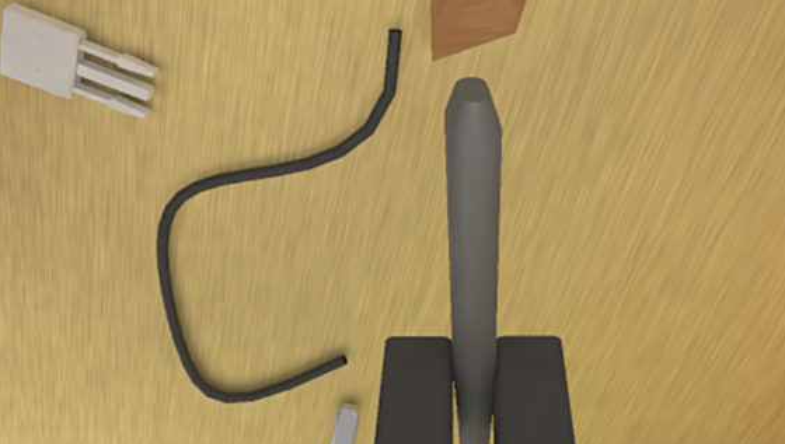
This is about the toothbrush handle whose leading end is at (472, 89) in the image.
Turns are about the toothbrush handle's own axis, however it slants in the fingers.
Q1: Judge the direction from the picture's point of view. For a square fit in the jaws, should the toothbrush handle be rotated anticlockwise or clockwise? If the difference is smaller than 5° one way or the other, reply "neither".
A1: clockwise

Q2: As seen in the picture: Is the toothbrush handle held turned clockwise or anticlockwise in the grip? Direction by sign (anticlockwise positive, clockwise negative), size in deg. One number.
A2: 9.9

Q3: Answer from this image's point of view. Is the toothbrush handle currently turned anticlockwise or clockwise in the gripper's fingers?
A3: anticlockwise
